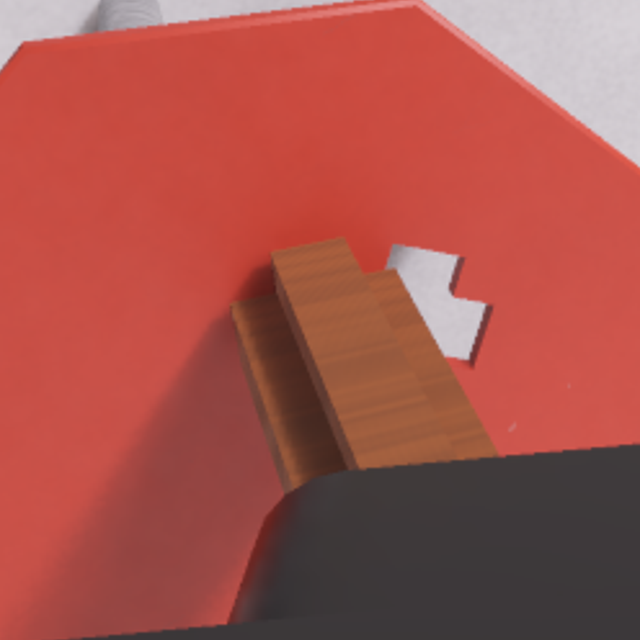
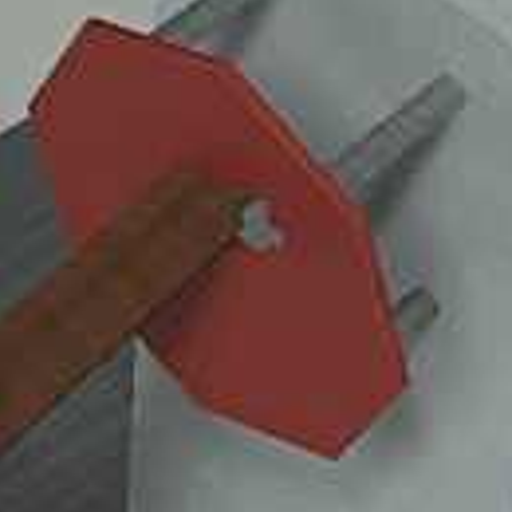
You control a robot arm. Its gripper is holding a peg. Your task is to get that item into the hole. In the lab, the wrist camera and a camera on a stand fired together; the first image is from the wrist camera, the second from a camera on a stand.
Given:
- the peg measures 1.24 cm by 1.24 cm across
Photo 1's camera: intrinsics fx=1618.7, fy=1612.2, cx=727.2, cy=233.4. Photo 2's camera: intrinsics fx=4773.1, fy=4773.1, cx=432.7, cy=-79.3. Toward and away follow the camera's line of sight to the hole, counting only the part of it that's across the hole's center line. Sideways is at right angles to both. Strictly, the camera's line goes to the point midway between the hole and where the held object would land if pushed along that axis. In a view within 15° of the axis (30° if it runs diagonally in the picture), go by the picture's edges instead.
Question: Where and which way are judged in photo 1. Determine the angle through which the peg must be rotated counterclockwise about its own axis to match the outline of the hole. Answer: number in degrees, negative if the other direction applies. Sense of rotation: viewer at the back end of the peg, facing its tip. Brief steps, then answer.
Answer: Across its tip, its midline runs from (235, 335) to (399, 298)
Matched to the hole, that would run from (237, 304) to (396, 327)
So it's rolled about 23° counterclockwise
So: -23
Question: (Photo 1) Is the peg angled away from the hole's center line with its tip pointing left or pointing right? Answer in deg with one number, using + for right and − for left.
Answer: -2
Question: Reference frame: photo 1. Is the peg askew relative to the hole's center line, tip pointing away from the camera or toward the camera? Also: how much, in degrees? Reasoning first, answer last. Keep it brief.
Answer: If it were straight, the peg would be seen about 26° from end-on
It's seen about 29° from end-on
Its back end leans 29 - 26 = 3° away from the camera, so its tip points toward the camera
So: toward, 3°
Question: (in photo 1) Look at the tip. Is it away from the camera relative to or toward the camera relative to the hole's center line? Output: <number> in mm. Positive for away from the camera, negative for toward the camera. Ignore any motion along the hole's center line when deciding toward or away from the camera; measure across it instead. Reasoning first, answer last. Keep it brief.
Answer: Photo 1: tip at (318, 316), hole at (406, 324)
Photo 2: tip at (206, 200), hole at (247, 224)
Let g be the gap along the axis, d the offset away from photo 1's camera, and s the offset to the right in photo 1
s ≈ -5.9 mm
In photo 1 it looks -3.2 mm out along the axis: 0.46 g + 0.89 d + 0.04 s = -3.2
In photo 2 it looks 2.4 mm out along the axis: 0.86 g + 0.23 d - 0.45 s = 2.4
Solving: g = 0.7 mm, d = -3.7 mm
So: -3.7
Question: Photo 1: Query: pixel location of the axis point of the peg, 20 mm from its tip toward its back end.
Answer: (378, 453)
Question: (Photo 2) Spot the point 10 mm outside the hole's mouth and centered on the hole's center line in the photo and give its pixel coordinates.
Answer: (195, 264)
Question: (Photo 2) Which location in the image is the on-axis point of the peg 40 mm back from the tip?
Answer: (6, 381)
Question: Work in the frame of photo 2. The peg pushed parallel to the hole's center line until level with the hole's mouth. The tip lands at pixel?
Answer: (209, 197)
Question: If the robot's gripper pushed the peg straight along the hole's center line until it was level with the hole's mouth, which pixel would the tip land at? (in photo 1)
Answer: (317, 313)
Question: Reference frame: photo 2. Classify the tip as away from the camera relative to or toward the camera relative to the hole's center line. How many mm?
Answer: away, 3.7 mm
